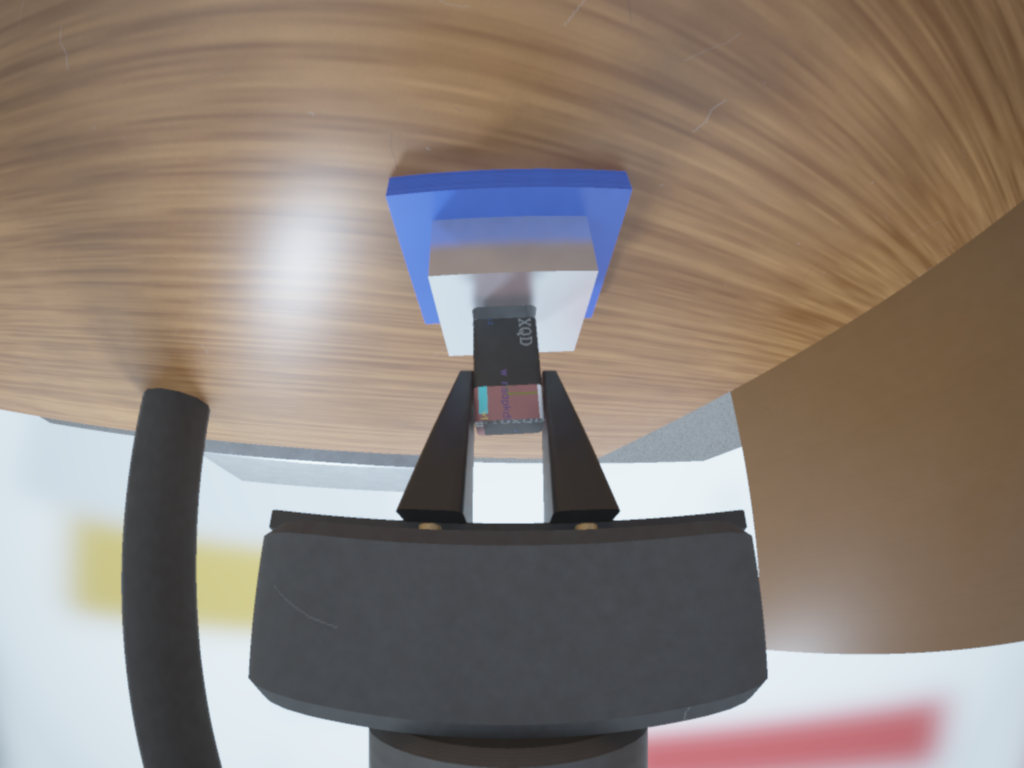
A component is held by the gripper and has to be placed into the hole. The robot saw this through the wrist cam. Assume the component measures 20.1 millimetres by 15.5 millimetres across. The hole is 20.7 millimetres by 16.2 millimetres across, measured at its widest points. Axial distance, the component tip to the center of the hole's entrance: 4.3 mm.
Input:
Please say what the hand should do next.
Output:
It's lined up and straight, so push it straight in.
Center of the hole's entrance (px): [504, 319]
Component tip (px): [504, 330]
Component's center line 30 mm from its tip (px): [509, 417]
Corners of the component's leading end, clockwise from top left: [472, 319], [536, 316], [533, 340], [475, 342]
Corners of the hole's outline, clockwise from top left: [471, 307], [536, 304], [534, 329], [474, 332]
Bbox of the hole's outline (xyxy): [471, 304, 536, 332]
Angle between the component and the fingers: 11 deg
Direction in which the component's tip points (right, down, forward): [-0.05, -0.93, 0.37]
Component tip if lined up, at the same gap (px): [504, 330]
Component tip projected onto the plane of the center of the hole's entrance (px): [503, 319]
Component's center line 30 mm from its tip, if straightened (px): [508, 417]
